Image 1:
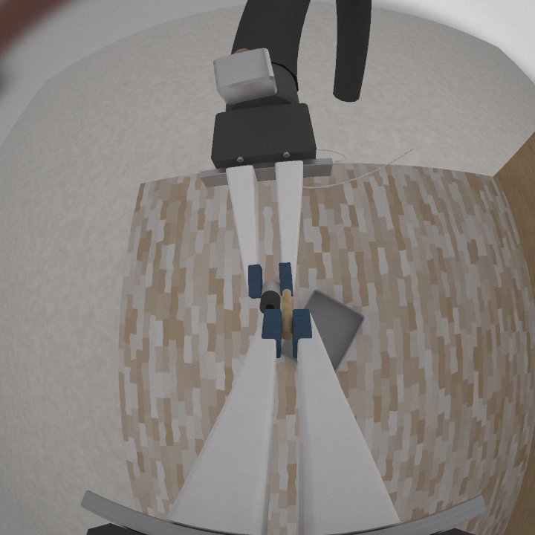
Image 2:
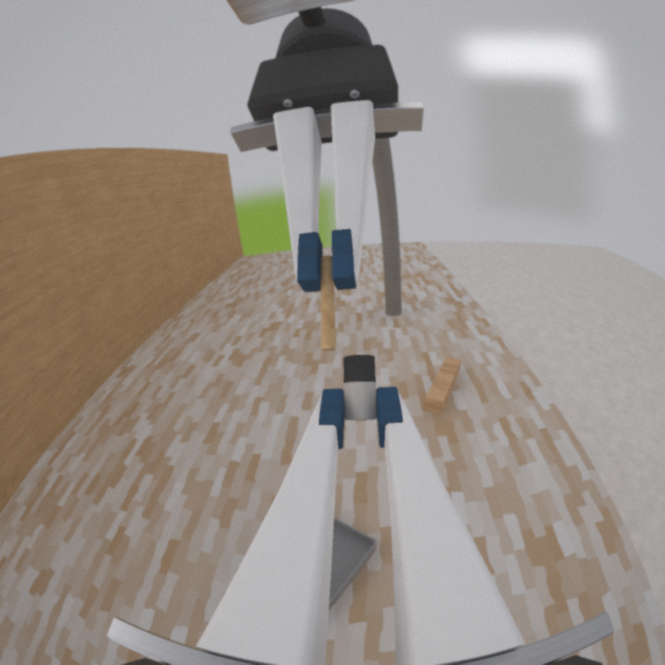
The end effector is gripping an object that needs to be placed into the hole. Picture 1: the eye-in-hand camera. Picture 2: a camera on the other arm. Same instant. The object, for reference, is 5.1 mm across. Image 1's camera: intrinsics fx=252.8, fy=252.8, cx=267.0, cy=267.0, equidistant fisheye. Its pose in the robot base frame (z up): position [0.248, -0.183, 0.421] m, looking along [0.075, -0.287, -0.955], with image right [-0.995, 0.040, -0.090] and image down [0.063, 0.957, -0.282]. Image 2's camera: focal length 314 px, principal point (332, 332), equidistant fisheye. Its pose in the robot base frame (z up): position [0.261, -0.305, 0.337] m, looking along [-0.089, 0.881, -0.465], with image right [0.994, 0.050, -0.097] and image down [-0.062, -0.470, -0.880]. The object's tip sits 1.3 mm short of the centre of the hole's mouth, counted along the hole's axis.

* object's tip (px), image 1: (286, 292)
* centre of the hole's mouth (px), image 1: (269, 307)
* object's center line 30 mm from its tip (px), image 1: (286, 326)
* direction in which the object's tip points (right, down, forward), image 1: [0.06, -0.44, 0.90]
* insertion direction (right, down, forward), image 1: [0.06, -0.44, 0.90]
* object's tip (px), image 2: (328, 349)
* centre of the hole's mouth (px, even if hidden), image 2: (359, 357)
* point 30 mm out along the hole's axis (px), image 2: (356, 285)
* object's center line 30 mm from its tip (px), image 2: (327, 272)
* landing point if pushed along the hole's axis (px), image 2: (328, 353)
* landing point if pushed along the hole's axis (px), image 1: (286, 291)
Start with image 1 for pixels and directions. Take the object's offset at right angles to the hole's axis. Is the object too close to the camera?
Yes.
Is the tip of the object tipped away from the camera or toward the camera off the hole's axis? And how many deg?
0 degrees
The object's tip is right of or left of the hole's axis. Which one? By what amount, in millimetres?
right, 9.4 mm
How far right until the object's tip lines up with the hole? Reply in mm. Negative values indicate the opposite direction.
-9.4
